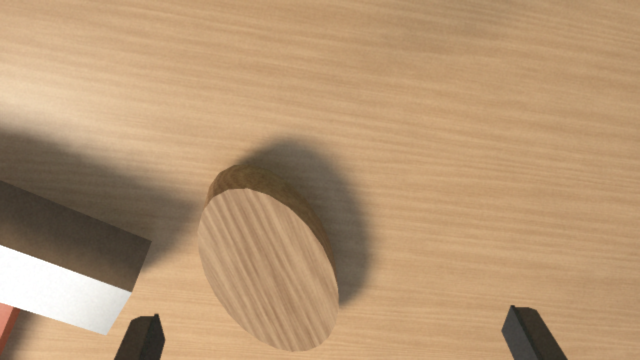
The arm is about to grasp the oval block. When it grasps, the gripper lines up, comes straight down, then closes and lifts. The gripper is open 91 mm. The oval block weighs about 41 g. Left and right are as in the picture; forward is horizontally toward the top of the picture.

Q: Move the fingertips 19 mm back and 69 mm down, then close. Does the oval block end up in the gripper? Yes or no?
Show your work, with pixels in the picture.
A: Open fingertips: (213, 217) and (432, 214)
Their height above the table: 6 mm
Way in: a finger hits the oval block at (207, 224).
Answer: No
